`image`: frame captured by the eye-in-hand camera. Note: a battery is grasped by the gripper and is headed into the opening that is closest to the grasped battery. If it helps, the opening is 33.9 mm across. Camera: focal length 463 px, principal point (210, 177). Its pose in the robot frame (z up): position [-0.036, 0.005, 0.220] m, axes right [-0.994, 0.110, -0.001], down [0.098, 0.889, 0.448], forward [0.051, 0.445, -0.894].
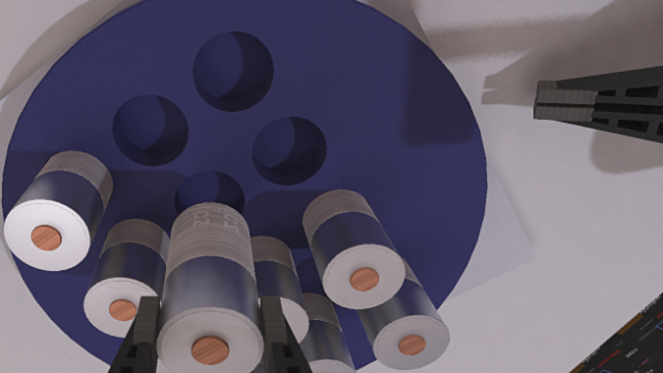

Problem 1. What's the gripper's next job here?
It's lined up and straight, so push it straight in.

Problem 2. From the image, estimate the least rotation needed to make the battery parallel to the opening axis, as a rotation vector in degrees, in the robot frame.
[0, 0, 0]

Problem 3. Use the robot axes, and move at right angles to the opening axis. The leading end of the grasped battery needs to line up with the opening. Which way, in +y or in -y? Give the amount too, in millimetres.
+y, 0.3 mm

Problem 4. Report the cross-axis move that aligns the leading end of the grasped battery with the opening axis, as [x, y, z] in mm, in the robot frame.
[0.3, 0.3, 0.0]
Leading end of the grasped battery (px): (210, 235)
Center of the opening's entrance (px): (209, 202)
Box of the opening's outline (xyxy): [174, 170, 244, 232]
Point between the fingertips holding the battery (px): (210, 312)
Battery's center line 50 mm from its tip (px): (210, 322)
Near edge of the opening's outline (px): (209, 170)
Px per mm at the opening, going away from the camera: 1.8
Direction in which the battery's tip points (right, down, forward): [0.00, -0.45, 0.89]
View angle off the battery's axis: 33.9°
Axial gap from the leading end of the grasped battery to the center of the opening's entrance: 29.0 mm
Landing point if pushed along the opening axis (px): (210, 201)
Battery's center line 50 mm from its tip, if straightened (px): (209, 322)
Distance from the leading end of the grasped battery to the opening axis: 0.4 mm
